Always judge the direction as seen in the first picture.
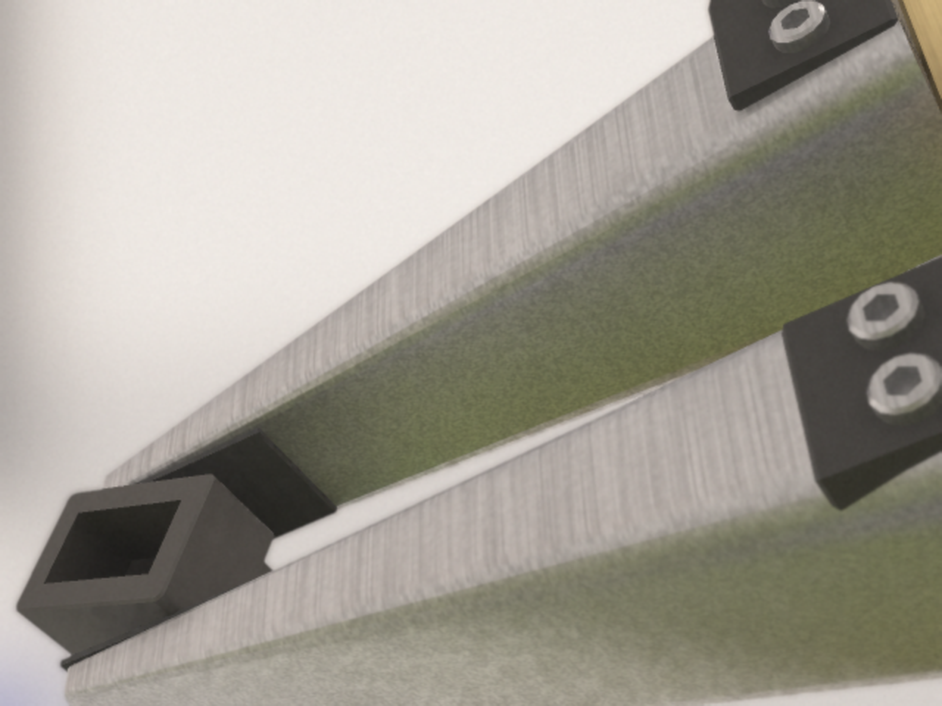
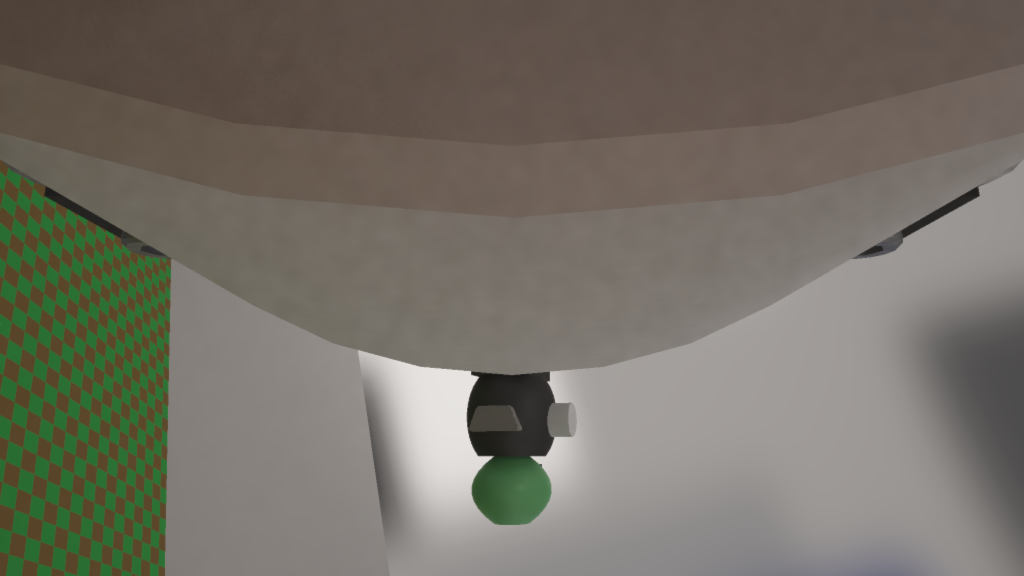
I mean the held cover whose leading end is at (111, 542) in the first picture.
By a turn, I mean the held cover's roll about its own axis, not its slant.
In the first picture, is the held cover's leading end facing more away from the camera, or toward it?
Toward
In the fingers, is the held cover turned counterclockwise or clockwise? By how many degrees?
Clockwise, 19°
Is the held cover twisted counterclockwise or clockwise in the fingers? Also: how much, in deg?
Clockwise, 19°
